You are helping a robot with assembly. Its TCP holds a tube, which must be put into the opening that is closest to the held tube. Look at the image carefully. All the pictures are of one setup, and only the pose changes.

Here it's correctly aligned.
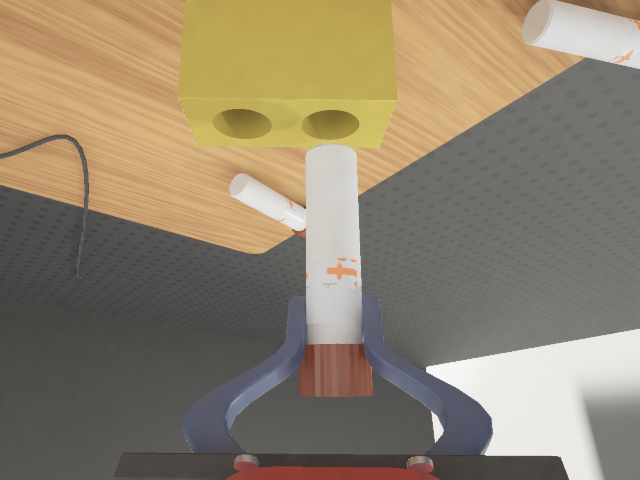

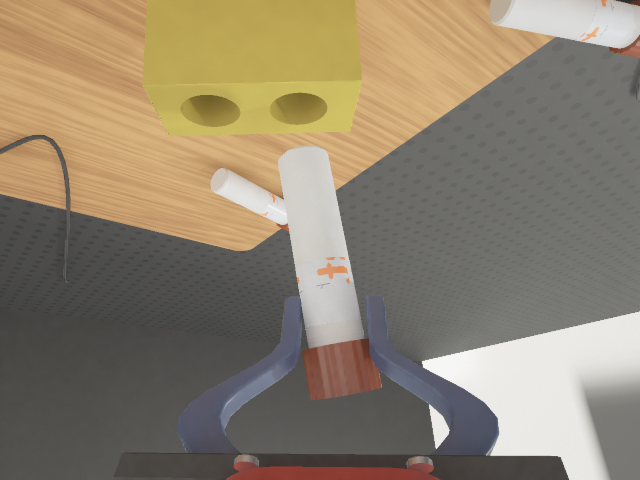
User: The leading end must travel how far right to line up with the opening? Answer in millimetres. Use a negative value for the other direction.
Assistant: -0.6
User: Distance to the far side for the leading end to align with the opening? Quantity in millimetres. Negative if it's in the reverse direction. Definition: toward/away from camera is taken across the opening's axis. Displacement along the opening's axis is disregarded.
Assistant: -1.8
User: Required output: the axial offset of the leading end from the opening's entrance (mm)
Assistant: 17.1

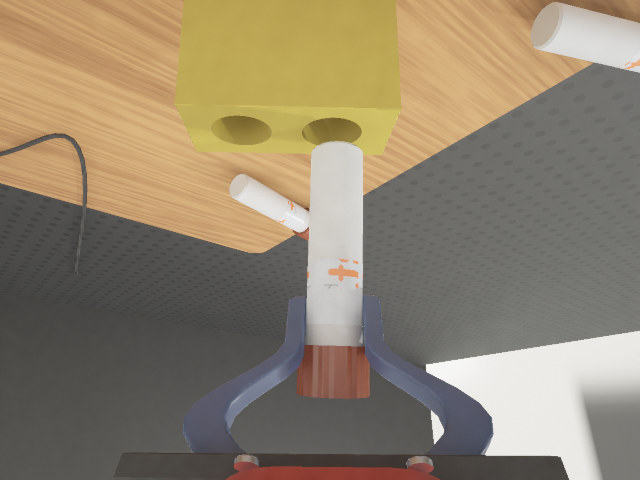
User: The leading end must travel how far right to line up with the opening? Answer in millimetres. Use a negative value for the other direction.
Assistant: -1.7
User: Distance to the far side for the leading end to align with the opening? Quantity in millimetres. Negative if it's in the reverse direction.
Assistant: -1.1
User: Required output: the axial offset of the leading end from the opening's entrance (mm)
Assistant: 6.2
